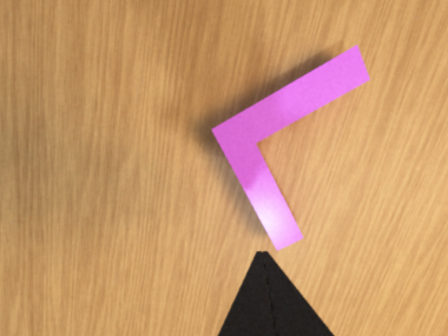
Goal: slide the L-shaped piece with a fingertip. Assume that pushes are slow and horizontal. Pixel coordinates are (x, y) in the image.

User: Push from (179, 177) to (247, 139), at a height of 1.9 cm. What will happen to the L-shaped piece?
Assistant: It slides, and turns clockwise by about 15° (seen from above).
